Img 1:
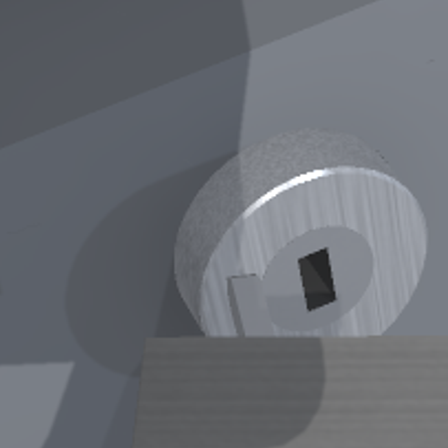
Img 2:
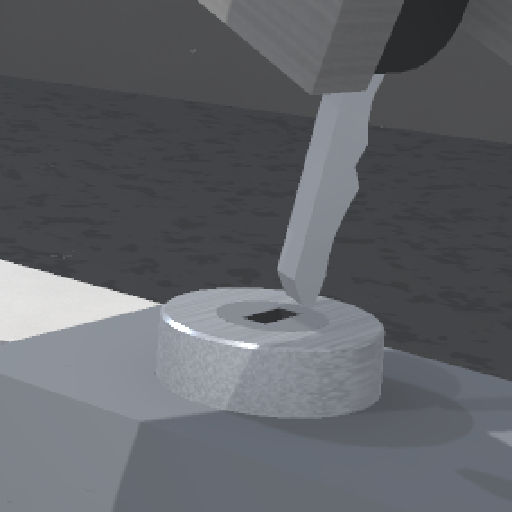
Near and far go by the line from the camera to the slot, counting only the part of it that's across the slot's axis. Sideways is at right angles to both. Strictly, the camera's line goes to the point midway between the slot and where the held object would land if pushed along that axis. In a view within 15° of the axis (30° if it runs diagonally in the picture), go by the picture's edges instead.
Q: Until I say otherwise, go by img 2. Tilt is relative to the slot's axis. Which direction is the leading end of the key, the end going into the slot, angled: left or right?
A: left
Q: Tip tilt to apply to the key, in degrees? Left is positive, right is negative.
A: -10°
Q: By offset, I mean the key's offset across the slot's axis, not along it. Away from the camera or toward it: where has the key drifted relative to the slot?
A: Toward it
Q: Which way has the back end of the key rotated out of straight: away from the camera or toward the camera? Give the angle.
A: Toward the camera, 8°
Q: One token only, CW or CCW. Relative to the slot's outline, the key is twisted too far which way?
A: CW
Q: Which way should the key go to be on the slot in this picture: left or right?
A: left
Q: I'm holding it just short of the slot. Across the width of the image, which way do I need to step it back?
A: To the left.
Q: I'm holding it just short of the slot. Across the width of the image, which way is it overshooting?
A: To the right.
